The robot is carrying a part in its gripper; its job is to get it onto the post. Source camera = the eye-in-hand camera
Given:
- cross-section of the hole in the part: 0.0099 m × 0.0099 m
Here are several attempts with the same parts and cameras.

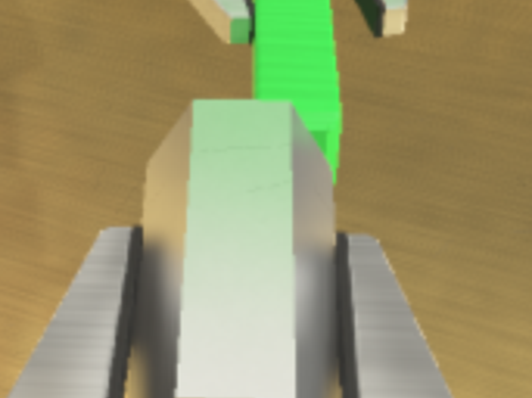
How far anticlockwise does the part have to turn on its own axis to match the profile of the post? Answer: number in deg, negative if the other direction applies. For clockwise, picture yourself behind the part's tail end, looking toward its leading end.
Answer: 0.0
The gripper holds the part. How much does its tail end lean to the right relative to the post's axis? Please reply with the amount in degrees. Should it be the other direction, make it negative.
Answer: -0.5
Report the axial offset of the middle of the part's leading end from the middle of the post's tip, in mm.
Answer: 2.3

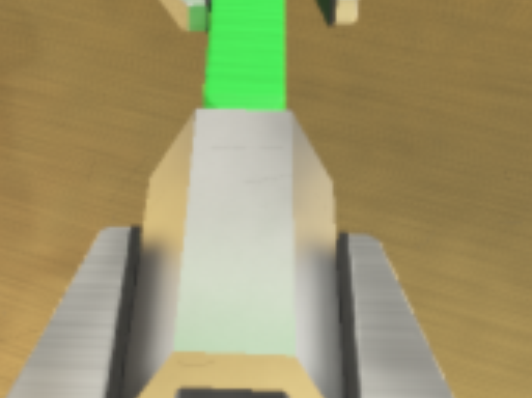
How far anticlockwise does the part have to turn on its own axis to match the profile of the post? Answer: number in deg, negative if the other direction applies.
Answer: 0.0
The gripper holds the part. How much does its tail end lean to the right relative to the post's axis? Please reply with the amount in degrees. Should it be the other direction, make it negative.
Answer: 0.0
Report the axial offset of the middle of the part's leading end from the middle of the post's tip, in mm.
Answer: 9.4

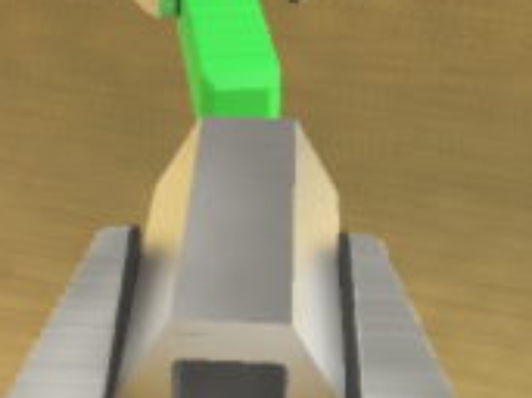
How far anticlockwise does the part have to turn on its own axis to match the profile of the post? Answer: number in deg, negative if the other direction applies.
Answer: 0.4
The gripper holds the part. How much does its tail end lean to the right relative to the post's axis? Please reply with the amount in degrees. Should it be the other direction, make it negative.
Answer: -7.9
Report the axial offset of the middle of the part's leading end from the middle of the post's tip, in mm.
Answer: 13.4

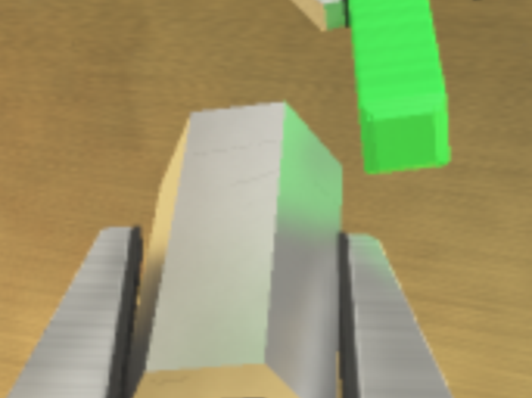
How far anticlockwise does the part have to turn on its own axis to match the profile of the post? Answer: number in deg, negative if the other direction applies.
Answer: -0.8
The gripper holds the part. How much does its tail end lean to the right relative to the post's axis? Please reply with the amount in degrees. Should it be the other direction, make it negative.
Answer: -3.0
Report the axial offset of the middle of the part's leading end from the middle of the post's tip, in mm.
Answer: 2.3

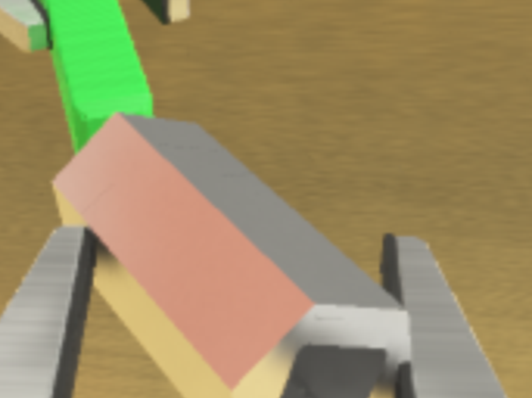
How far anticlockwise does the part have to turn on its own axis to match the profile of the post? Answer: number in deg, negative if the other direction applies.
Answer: 23.6
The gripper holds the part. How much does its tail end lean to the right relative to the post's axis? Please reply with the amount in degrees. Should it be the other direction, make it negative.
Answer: 15.5
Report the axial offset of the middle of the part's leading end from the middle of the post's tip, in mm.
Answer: 11.9

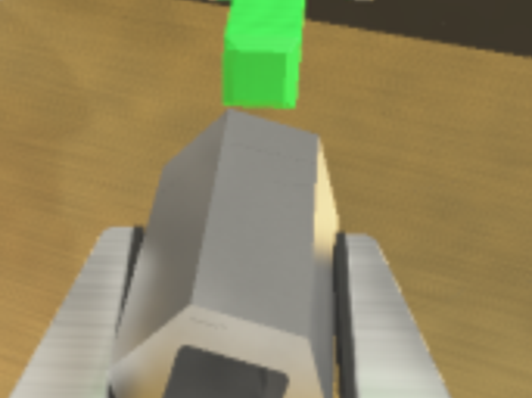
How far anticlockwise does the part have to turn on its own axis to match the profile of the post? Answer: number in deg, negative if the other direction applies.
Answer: 14.4
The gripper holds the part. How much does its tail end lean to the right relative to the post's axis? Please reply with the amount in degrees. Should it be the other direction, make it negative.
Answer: -0.2
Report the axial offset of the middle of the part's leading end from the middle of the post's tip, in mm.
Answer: 24.4

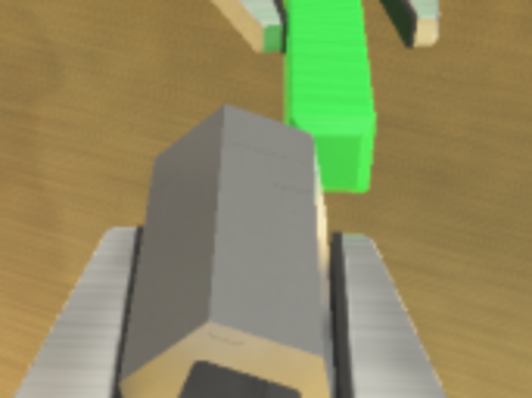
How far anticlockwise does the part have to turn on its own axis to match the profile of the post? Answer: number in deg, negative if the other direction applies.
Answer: 18.3
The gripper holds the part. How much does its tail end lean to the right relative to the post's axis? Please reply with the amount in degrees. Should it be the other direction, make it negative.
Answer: 0.0
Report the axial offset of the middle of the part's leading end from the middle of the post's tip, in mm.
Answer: 2.0

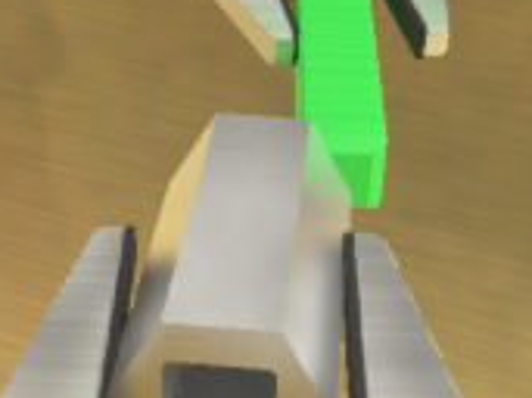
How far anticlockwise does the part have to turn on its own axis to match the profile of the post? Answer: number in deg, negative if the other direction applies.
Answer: 0.0
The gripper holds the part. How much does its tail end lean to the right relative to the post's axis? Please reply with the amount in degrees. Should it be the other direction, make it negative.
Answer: -4.2
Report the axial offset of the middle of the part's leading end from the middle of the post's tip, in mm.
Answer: 3.5
